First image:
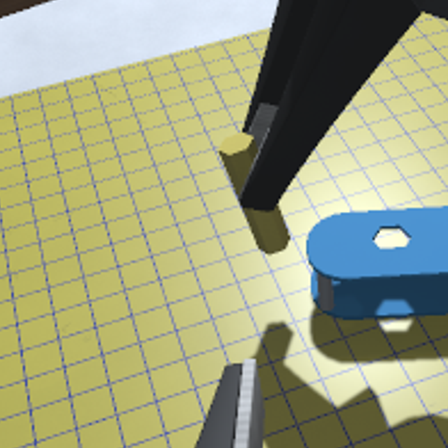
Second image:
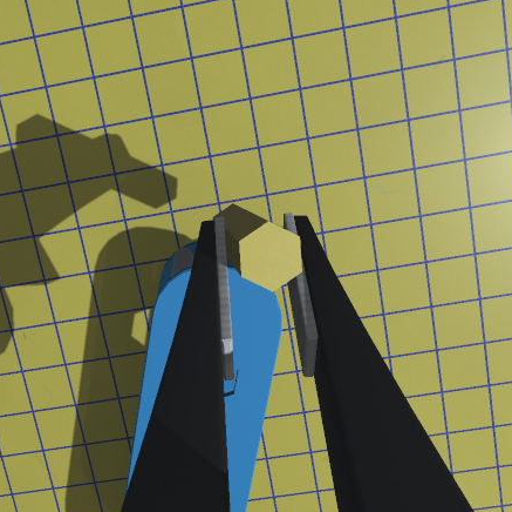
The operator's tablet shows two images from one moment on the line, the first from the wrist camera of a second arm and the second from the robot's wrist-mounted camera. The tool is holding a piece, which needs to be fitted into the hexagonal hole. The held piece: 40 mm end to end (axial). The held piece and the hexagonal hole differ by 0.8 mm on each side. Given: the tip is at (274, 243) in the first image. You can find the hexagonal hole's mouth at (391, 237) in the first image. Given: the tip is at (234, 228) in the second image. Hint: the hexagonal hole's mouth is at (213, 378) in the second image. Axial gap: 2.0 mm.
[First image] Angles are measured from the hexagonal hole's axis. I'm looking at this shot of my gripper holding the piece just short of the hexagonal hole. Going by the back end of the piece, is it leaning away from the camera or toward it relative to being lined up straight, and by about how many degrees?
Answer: Away from the camera, 5°

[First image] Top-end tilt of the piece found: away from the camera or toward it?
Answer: The top end is tilted 5° away from the camera.

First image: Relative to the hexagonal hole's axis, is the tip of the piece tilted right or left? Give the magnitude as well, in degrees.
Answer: right, 10 degrees

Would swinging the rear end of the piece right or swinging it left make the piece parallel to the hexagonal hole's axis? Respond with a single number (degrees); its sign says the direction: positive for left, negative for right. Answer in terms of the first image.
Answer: -10

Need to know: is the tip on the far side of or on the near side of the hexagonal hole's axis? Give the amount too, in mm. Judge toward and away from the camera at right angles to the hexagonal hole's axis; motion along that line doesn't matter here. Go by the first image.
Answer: 0 mm

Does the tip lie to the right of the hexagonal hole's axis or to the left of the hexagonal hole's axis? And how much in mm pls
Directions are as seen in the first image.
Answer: left, 39 mm

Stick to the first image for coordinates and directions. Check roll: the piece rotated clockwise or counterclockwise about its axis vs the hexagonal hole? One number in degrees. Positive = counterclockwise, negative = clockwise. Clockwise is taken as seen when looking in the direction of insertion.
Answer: +13

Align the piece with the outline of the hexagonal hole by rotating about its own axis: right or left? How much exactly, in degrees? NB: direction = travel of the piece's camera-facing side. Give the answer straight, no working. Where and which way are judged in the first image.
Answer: left, 13 degrees
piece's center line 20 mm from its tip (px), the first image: (256, 196)
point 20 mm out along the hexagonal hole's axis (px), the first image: (391, 192)
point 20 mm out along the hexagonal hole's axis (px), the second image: (213, 429)
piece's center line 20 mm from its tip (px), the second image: (249, 239)
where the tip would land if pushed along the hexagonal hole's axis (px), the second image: (234, 225)
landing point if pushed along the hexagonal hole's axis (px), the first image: (275, 247)
